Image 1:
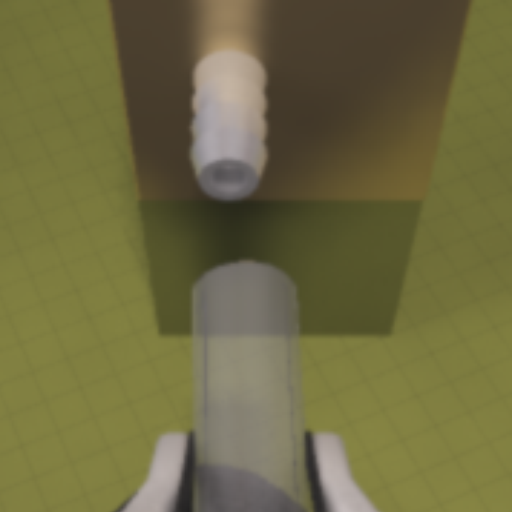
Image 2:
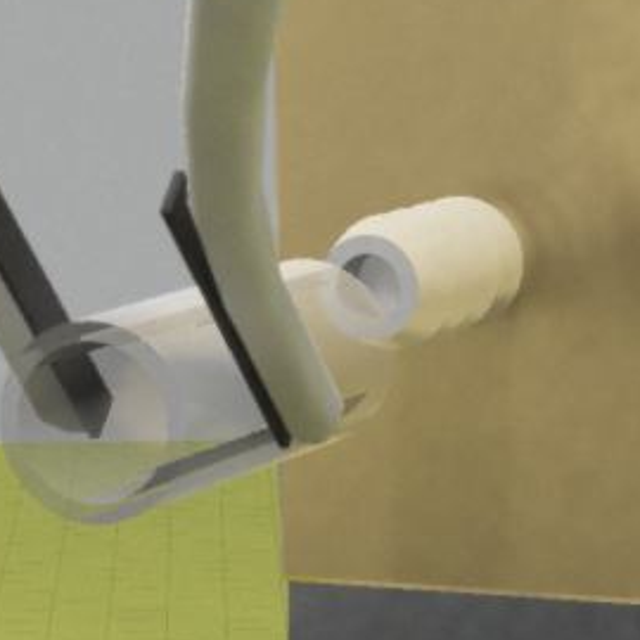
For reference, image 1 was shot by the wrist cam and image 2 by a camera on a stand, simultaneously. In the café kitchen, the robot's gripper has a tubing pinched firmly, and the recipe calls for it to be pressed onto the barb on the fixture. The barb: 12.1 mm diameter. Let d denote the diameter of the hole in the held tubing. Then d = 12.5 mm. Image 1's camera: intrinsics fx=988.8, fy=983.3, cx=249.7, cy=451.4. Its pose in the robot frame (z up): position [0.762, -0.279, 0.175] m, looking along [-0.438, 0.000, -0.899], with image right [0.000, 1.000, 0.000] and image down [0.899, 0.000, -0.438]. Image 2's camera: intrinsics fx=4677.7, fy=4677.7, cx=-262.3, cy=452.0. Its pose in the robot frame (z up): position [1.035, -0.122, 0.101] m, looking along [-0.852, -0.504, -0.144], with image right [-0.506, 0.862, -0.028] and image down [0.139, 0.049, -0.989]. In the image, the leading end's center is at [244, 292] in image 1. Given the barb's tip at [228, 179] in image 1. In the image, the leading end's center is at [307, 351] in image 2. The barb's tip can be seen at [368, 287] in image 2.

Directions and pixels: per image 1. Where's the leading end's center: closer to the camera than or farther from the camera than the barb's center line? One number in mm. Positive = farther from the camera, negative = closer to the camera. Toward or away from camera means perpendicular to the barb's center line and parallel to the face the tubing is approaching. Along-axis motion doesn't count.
3.2

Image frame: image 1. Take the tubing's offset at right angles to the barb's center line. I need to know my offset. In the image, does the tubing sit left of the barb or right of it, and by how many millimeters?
Right of it, 2.6 mm

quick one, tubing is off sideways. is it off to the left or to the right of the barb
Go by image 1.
to the right

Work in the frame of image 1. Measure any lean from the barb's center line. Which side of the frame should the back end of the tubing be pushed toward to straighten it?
Left

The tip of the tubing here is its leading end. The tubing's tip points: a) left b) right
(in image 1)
a

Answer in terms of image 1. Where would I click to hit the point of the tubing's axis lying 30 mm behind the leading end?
[250, 470]

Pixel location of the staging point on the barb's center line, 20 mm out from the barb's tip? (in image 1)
[227, 284]

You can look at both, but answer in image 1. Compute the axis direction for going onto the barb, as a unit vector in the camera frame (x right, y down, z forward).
[0.00, -0.90, 0.44]

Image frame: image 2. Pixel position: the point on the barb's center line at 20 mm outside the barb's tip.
[275, 313]

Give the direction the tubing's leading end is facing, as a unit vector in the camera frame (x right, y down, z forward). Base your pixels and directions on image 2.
[0.48, -0.14, 0.87]

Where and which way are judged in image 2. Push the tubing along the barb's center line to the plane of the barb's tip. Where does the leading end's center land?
[395, 325]

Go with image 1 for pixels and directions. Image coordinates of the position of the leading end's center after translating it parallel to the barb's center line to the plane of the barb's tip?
[244, 193]
